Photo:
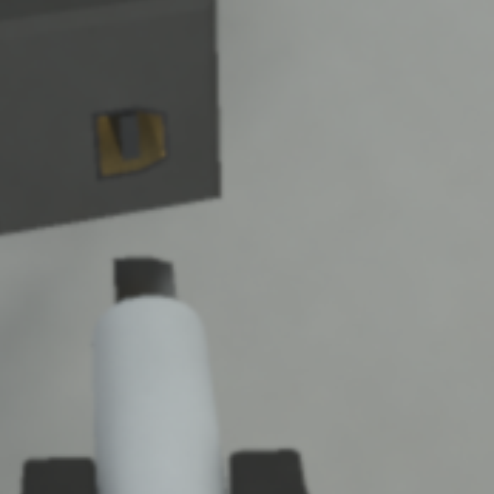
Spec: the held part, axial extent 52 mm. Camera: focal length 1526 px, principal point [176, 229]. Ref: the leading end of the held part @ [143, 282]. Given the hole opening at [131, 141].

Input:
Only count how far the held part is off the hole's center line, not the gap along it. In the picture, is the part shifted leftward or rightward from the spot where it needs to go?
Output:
It's shifted leftward.
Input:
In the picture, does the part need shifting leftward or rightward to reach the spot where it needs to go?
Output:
It needs shifting rightward.
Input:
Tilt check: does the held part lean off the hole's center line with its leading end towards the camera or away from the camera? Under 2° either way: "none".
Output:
Away
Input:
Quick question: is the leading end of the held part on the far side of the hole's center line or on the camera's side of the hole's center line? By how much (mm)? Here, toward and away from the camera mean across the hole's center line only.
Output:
Far side, 15 mm
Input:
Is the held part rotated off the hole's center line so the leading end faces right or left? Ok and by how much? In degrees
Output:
Right, 8°
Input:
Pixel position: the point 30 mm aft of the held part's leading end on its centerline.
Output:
[157, 442]
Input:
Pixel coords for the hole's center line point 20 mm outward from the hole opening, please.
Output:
[167, 239]
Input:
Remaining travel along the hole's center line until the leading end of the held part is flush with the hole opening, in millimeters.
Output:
8 mm
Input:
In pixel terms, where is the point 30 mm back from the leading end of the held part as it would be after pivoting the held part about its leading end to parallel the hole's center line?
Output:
[201, 453]
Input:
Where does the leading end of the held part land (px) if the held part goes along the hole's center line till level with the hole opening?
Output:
[130, 242]
